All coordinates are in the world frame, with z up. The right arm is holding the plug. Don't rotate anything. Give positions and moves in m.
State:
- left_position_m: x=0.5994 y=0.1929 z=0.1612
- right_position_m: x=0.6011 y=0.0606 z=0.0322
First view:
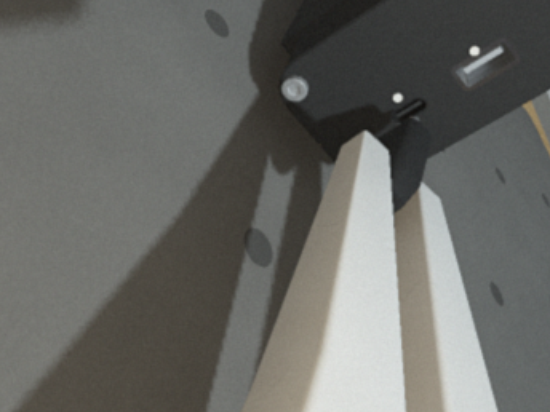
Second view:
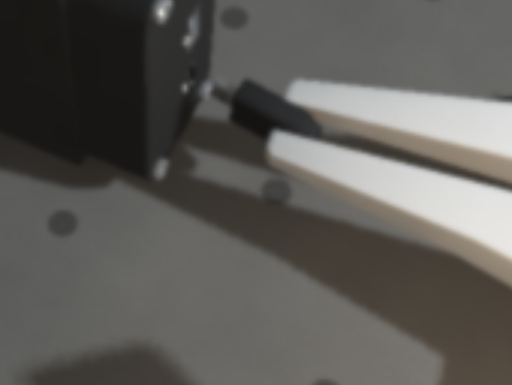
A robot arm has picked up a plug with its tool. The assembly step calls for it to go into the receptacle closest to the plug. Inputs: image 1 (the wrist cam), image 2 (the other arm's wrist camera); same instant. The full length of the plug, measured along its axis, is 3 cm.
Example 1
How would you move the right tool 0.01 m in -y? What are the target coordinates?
x=0.6011 y=0.0506 z=0.0322
